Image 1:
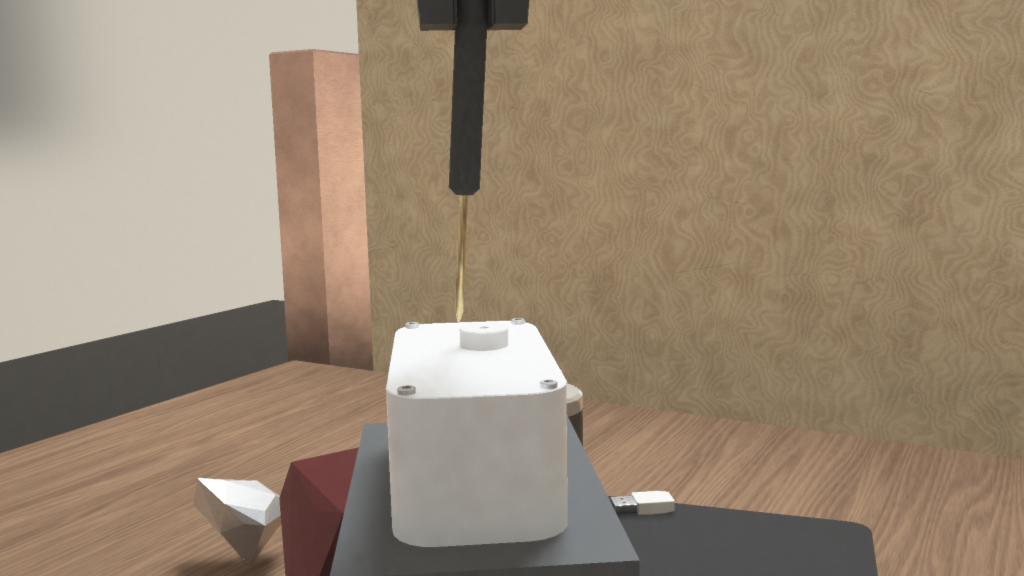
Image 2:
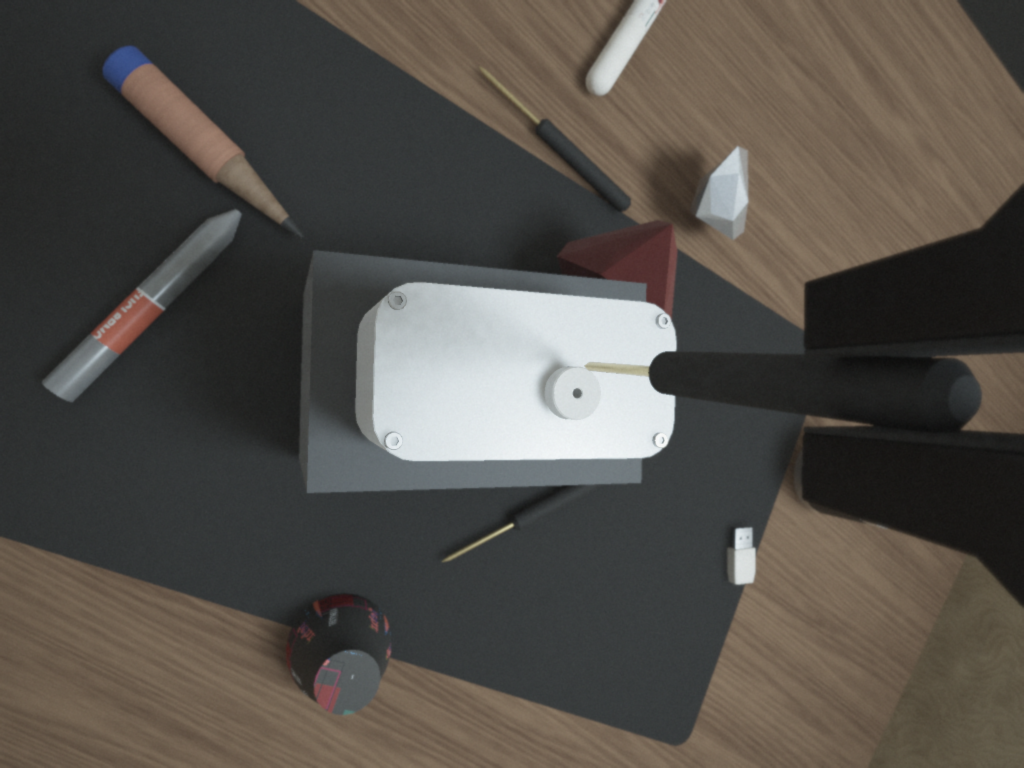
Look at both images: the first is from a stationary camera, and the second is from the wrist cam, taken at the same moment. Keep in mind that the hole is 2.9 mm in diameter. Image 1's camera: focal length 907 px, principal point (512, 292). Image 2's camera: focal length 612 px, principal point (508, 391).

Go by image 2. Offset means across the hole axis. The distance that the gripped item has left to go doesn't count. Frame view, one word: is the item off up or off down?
up

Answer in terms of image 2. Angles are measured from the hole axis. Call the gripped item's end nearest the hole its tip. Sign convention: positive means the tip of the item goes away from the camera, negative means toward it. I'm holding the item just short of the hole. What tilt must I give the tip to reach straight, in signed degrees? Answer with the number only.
-2

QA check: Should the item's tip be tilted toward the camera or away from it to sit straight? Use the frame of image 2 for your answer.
The tip should be tilted 2° toward the camera.

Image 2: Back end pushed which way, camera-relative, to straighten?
Away from the camera.

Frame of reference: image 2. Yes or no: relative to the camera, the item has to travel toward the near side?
Yes

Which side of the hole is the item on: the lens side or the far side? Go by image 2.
the far side

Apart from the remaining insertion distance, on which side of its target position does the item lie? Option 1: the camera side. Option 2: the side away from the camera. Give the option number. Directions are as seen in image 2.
2

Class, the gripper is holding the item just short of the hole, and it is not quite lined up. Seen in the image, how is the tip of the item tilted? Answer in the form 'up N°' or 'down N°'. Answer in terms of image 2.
up 4°

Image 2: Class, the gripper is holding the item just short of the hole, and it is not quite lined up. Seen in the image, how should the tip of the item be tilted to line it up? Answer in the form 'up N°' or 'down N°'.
down 4°

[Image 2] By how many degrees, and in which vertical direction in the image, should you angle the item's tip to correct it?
4° down
